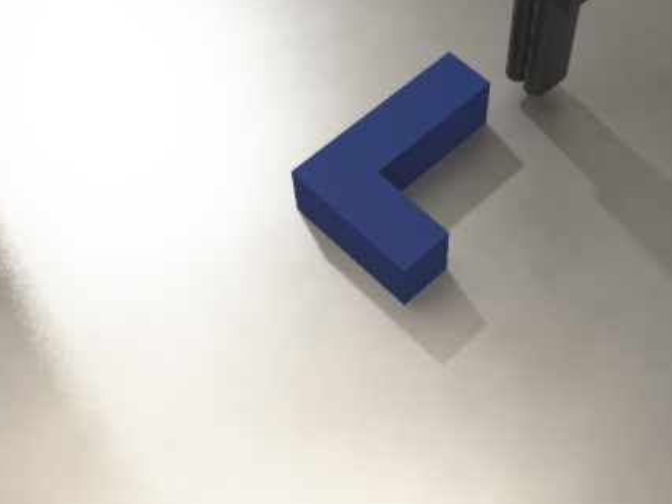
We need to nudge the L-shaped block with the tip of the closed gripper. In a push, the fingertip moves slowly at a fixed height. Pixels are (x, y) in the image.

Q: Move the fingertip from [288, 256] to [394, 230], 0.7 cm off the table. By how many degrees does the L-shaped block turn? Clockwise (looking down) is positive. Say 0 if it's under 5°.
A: -17
